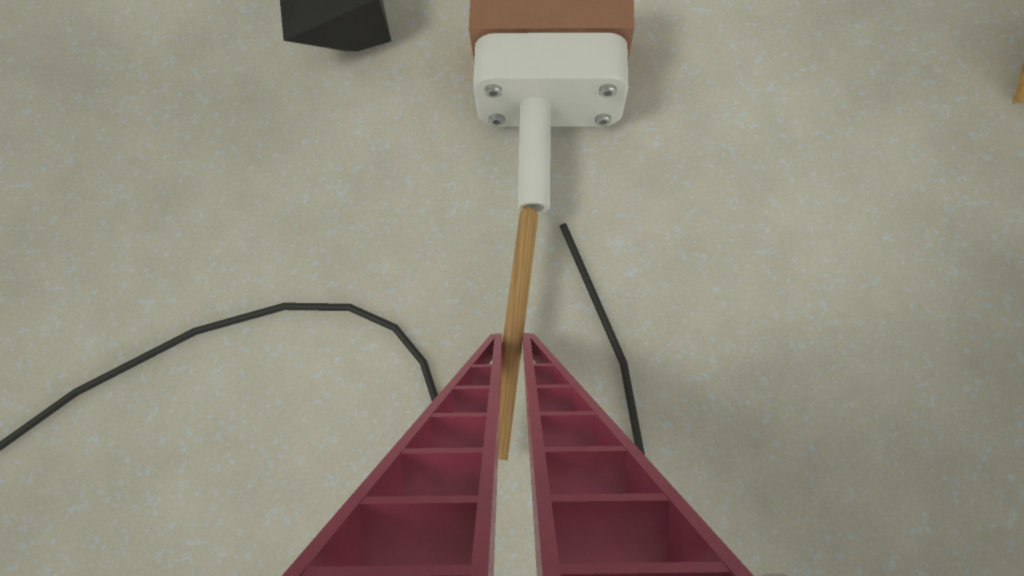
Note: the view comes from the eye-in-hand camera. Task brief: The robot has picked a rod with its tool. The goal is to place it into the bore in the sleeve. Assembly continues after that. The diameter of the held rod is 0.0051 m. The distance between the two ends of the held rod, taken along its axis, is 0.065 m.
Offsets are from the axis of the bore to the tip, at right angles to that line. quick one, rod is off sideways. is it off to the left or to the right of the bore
to the left
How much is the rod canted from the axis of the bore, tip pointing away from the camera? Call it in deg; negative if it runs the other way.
-1
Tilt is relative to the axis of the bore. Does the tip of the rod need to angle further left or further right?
Further left
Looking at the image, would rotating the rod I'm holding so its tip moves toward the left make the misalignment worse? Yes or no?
No
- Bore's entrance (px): [533, 208]
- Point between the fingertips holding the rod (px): [512, 341]
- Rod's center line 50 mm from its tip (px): [505, 395]
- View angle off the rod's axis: 68 degrees
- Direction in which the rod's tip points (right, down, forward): [0.13, -0.96, 0.26]
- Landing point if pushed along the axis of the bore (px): [529, 207]
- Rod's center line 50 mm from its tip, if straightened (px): [526, 396]
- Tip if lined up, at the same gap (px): [533, 209]
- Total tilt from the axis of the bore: 6 degrees
